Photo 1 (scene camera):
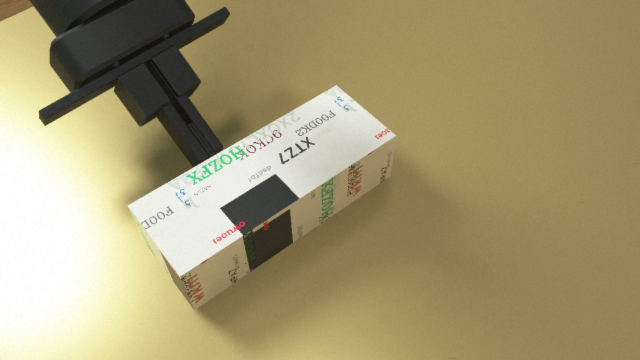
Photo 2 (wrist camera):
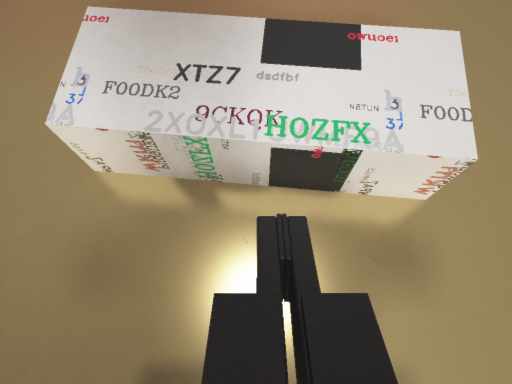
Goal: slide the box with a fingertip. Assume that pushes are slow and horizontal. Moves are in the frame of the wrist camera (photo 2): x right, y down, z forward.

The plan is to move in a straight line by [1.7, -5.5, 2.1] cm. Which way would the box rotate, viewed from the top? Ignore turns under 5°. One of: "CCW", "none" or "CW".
CCW

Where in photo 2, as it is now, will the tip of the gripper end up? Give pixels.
[315, 105]

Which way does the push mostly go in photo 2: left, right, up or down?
up

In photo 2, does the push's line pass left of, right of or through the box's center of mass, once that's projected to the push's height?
Right of it
